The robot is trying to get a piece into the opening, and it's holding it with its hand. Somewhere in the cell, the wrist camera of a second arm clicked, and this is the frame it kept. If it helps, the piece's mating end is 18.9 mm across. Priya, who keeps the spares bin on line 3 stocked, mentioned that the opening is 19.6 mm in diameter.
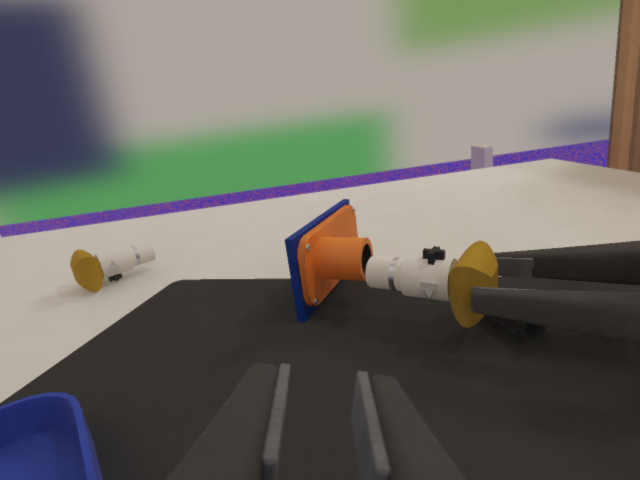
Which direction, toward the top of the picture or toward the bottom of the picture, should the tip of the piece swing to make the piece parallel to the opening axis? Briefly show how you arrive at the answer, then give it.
Tip at (372, 271)
50 mm back along its center line: (458, 280)
If it were straight, that would be at (460, 275)
The difference has a component of 5.1 px toward the bottom of the picture
At about 1.87 px/mm, that's 5.1 / 1.87 = 2.7 mm
Its rear end leans asin(2.7 / 50) = 3° that way, so its tip points toward the top of the picture
=> down
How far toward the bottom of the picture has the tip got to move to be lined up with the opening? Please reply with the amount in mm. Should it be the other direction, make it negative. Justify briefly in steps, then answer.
Tip at (372, 271), opening at (366, 259)
Gap along the axis ≈ 6.6 mm
Pushed straight in, it lands at (361, 271)
Its miss has a component of 11.9 px toward the bottom of the picture
Scale that way ≈ 1.64 px/mm
Offset = 11.9 / 1.64 = 7.3 mm
=> -7.3
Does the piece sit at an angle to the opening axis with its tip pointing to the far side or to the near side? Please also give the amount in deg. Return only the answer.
far side, 8 deg
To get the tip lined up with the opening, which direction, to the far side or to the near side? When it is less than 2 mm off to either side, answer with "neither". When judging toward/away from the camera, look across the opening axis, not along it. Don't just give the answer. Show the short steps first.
Tip at (372, 271), opening at (366, 259)
Gap along the axis ≈ 6.6 mm
Pushed straight in, it lands at (361, 271)
Its miss has a component of 4.8 px to the near side
Scale that way ≈ 0.52 px/mm
Offset = 4.8 / 0.52 = 9.2 mm
=> far side
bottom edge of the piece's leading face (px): (370, 286)
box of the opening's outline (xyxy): [361, 243, 371, 275]
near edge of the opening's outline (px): (361, 258)
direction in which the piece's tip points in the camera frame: [-0.84, -0.05, 0.54]
